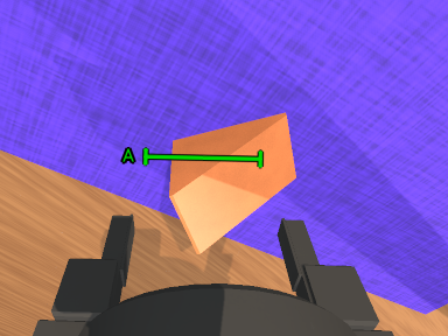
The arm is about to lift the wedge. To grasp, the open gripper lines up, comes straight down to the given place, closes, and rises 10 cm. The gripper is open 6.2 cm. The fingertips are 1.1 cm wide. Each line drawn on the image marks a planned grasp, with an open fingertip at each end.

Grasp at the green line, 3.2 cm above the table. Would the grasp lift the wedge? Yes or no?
No
